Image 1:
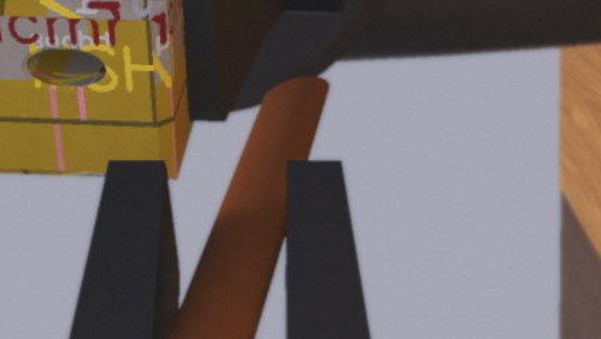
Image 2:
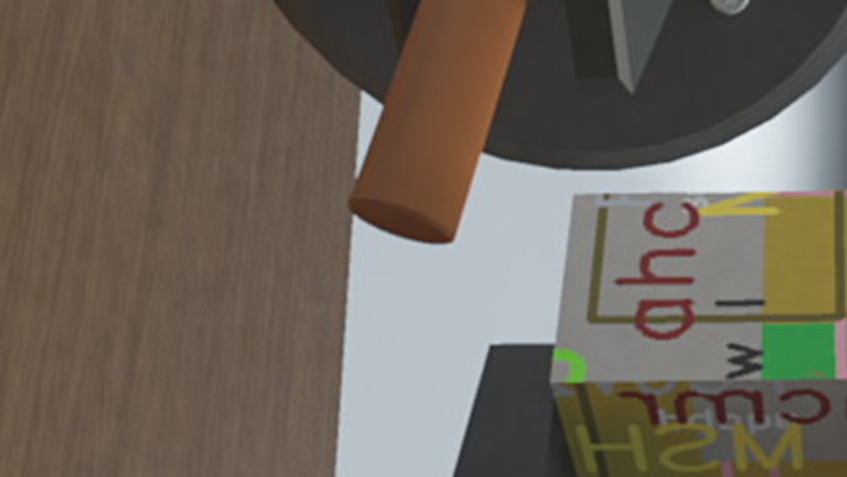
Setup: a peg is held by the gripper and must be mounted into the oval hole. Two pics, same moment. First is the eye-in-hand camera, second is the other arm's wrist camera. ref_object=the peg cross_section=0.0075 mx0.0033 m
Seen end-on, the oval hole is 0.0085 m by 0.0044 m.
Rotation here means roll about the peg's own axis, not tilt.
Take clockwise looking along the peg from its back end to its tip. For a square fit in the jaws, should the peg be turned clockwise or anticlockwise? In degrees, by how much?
Clockwise, 24°
